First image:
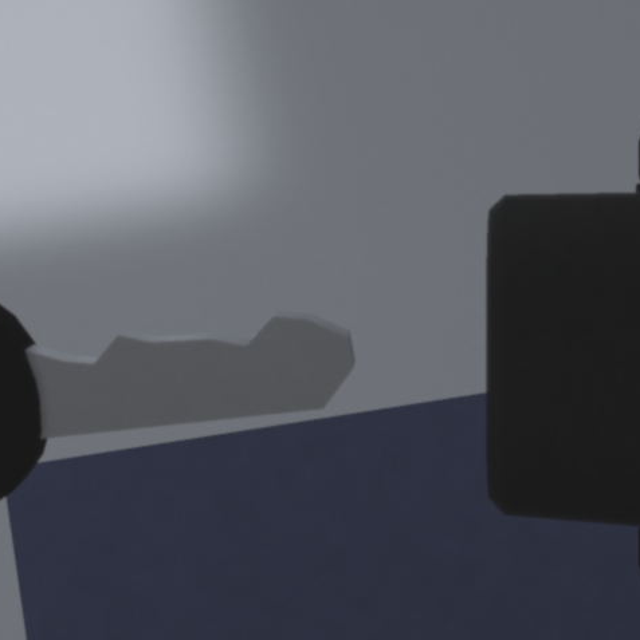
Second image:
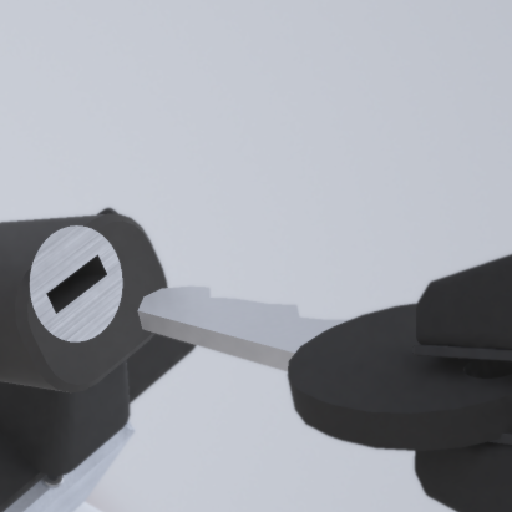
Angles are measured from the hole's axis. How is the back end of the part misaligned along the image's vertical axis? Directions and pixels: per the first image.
Tilted down
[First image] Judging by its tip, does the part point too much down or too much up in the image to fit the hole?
up
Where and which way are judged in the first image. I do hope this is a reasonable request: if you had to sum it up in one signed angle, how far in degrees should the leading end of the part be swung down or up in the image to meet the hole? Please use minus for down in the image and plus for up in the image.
-9°
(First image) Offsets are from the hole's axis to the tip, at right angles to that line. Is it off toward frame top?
Yes
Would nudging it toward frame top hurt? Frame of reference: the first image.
Yes
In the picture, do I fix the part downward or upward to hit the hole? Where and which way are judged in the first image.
Fix it downward in the picture.
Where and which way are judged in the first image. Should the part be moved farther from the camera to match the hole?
Yes
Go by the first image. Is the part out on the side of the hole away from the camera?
No
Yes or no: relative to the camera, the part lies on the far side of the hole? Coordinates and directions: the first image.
No
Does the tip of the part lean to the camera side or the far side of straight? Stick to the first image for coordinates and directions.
It leans to the far side, by 2°.
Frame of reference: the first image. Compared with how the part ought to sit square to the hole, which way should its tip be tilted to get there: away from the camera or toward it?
Toward it
